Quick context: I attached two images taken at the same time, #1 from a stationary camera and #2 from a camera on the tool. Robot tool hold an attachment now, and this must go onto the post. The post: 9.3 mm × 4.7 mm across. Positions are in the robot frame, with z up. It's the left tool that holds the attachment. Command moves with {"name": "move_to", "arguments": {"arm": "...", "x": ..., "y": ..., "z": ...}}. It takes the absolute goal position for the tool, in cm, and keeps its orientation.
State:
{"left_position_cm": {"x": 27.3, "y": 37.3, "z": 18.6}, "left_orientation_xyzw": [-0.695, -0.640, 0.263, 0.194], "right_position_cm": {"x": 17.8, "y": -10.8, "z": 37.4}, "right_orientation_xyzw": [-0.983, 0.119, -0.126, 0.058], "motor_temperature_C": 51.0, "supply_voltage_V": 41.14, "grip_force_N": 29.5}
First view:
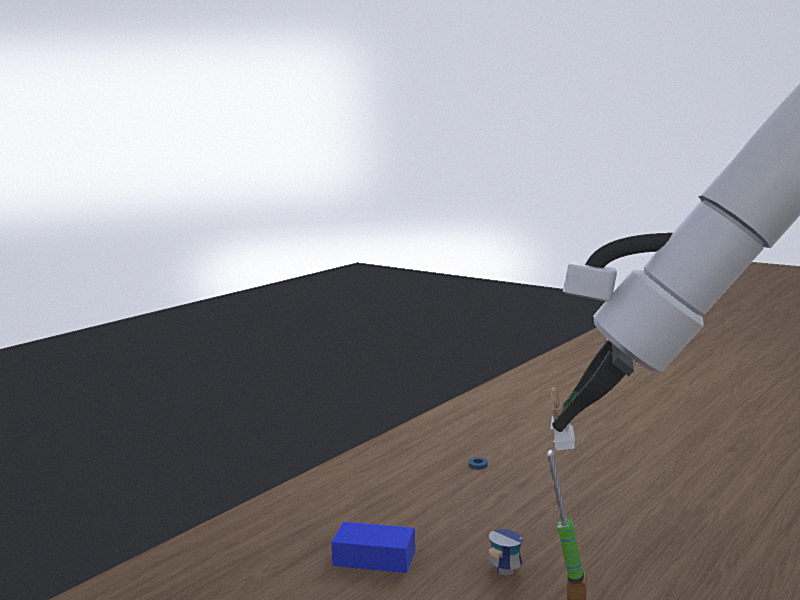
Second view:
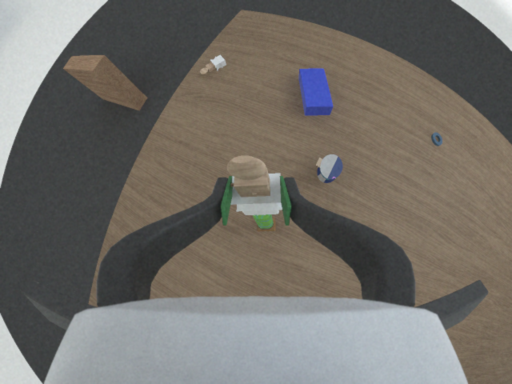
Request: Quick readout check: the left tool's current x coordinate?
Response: 27.3
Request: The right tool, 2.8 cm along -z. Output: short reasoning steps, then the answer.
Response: Now at {"x": 17.8, "y": -10.8, "z": 37.4}
Move by {"x": 0.0, "y": 0.0, "z": -2.8}
x: 17.8 + 0.0 = 17.8
y: -10.8 + 0.0 = -10.8
z: 37.4 - 2.8 = 34.6
Final answer: {"name": "move_to", "arguments": {"arm": "right", "x": 17.8, "y": -10.8, "z": 34.6}}
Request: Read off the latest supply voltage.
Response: 41.14 V
